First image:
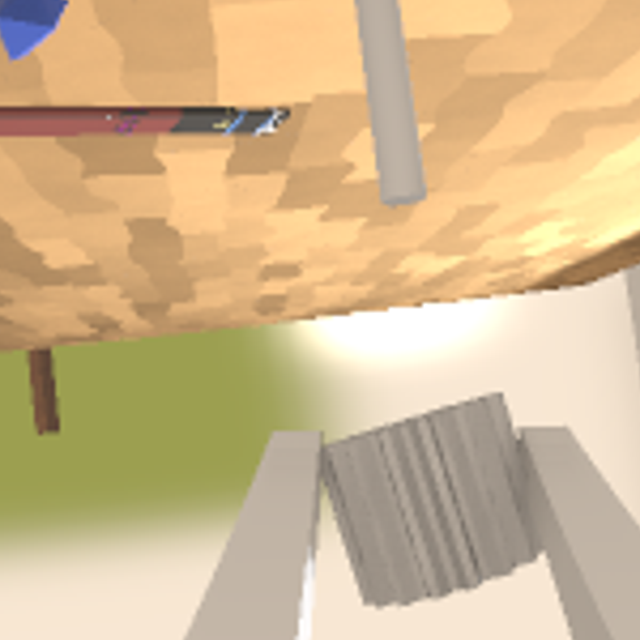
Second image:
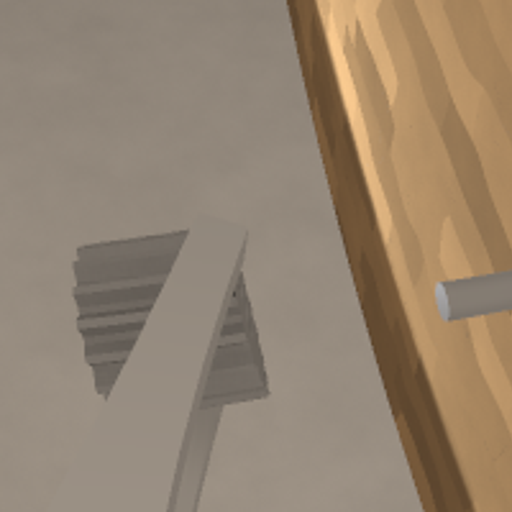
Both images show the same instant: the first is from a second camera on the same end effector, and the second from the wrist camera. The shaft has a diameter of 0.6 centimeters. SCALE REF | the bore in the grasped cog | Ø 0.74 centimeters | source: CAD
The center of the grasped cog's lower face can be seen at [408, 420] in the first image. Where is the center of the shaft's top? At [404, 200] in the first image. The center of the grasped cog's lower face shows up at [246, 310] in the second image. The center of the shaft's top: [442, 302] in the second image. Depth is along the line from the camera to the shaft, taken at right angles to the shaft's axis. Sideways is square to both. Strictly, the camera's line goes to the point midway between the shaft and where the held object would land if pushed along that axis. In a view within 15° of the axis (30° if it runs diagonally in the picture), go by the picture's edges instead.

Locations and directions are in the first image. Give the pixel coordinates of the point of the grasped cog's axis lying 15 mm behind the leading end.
[444, 534]
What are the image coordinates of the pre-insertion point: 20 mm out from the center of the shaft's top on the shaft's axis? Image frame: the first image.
[426, 356]
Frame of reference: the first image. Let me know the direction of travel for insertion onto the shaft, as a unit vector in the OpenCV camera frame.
[-0.14, -0.97, 0.18]
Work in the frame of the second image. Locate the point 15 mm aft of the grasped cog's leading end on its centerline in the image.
[138, 327]
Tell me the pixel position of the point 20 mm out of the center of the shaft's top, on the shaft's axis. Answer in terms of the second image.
[303, 320]
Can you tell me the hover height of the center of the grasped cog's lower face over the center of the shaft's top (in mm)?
27.7
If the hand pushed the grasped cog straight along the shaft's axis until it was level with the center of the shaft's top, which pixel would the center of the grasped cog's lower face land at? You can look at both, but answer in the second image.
[444, 286]
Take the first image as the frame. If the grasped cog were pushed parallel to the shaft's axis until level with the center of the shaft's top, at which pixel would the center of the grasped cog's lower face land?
[378, 204]
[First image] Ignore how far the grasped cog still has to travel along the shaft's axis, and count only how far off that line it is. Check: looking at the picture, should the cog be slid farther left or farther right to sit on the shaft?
Farther right
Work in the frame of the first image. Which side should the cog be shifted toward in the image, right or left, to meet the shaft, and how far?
Right, 3.3 mm
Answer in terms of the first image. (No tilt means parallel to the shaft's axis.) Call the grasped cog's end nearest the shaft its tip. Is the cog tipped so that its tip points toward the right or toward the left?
Its tip points toward the left.
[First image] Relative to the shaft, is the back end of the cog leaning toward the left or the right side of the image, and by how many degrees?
Toward the right side, 9.3 degrees
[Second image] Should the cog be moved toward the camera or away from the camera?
away from the camera
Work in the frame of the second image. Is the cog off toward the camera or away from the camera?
toward the camera
